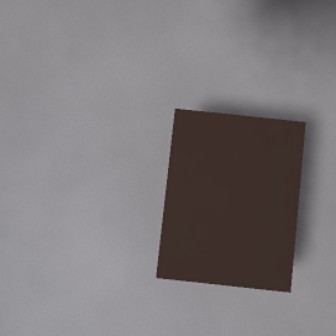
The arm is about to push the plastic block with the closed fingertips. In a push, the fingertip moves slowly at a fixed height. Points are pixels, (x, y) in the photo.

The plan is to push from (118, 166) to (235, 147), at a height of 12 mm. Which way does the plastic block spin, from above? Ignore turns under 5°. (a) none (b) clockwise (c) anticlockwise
b
